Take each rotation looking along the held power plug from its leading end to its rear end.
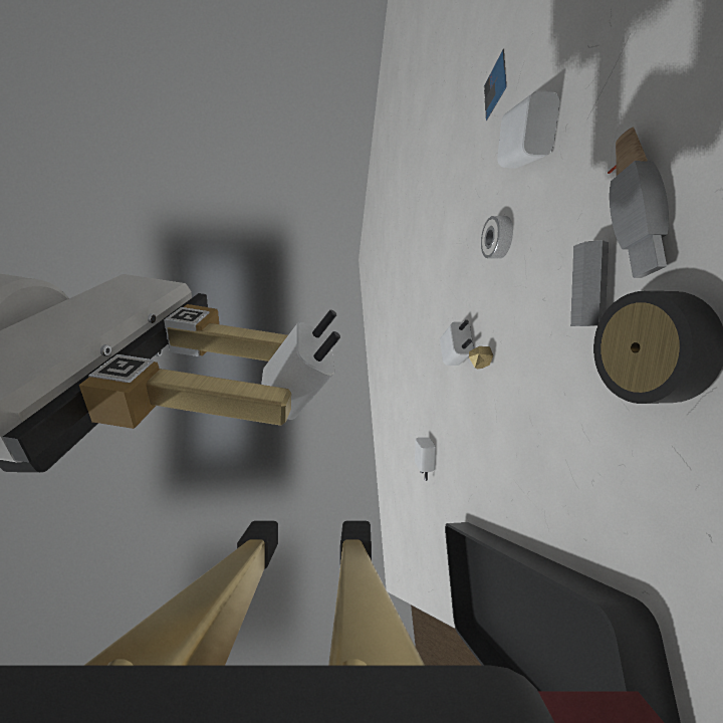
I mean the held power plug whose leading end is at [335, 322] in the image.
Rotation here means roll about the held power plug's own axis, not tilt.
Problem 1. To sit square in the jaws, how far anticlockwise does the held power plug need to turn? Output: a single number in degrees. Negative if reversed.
-14
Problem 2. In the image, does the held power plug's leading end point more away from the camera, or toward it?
Toward
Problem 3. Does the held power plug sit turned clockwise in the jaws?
No
